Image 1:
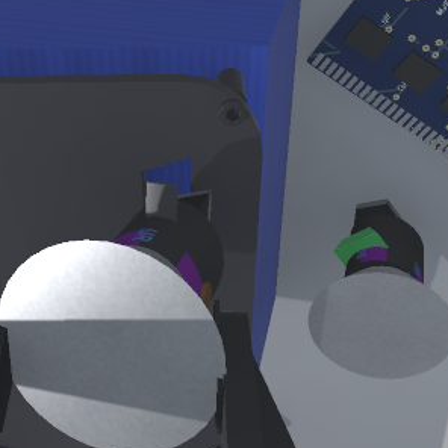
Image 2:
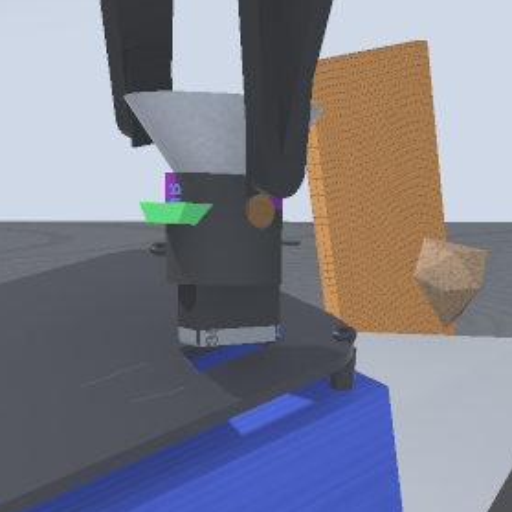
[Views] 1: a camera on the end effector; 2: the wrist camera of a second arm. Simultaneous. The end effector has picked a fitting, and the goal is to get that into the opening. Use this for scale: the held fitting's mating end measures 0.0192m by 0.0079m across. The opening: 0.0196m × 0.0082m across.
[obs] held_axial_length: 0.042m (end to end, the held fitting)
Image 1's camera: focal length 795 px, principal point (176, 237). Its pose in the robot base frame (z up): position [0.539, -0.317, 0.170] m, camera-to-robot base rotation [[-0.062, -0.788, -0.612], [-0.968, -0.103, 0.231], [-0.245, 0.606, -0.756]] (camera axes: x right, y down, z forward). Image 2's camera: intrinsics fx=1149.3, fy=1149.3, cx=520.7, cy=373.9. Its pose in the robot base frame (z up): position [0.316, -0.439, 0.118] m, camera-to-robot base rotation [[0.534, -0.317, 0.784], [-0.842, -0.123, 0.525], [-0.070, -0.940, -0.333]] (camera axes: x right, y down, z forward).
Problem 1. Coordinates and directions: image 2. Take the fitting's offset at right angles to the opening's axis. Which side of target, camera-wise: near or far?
Near.

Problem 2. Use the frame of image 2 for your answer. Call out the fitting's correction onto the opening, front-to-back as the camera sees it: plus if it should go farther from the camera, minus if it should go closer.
+5.5 mm

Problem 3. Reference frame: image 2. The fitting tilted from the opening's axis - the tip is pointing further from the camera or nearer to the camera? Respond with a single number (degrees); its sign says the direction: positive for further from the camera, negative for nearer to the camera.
-21

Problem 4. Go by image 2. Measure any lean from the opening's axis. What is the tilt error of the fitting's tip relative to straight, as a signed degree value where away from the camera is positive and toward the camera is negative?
-21°

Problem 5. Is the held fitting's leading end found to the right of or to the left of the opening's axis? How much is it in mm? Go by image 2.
0.3 mm left

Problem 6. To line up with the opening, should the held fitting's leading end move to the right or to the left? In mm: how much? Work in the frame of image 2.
0.3 mm right
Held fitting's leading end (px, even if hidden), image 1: (189, 233)
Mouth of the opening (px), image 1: (168, 204)
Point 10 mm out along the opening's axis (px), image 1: (167, 238)
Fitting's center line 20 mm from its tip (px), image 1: (156, 282)
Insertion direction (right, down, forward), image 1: [0.01, -0.62, 0.78]
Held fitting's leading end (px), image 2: (224, 342)
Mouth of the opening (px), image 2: (226, 345)
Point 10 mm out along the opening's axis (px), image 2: (227, 296)
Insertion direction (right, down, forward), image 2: [-0.13, 0.88, 0.46]
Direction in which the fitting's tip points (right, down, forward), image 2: [-0.03, 0.99, 0.12]
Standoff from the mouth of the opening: 3.5 mm
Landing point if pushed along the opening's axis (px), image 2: (224, 359)
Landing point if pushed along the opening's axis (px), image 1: (189, 221)

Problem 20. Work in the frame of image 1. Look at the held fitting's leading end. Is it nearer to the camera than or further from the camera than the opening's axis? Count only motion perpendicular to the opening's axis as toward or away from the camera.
Further

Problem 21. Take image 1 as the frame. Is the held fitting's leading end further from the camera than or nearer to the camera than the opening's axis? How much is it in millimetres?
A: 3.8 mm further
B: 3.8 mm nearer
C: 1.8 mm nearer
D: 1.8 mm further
A
